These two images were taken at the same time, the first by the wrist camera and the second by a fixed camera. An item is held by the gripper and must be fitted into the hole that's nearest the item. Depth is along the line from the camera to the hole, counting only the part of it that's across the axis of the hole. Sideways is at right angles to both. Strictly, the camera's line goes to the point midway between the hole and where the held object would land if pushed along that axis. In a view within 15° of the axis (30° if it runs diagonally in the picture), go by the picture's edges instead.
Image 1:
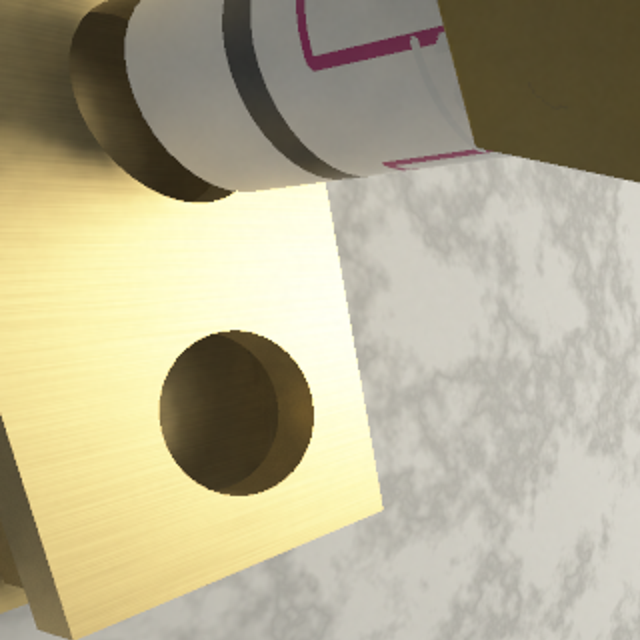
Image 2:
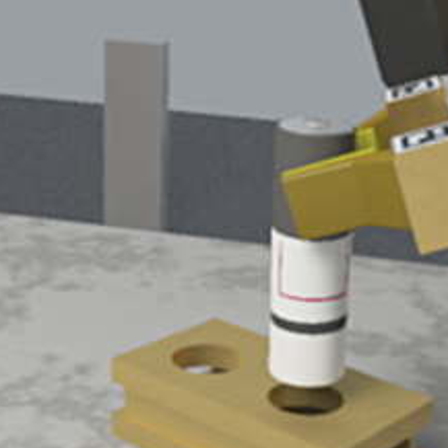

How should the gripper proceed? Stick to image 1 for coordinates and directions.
It's lined up and straight, so guide it straight in.
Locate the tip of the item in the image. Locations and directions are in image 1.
(220, 93)
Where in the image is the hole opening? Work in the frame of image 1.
(174, 105)
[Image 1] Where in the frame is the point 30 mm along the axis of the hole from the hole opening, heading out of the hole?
(354, 57)
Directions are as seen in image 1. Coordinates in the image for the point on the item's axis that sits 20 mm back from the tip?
(349, 64)
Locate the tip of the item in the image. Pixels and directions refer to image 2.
(307, 370)
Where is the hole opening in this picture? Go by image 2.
(305, 397)
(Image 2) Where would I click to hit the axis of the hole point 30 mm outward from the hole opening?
(312, 299)
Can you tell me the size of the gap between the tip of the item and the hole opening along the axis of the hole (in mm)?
9
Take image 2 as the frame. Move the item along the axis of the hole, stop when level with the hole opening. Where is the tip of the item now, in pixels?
(305, 397)
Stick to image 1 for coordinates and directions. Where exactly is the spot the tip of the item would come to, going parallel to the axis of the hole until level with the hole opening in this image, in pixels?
(175, 105)
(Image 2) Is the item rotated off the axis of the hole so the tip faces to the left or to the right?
Right
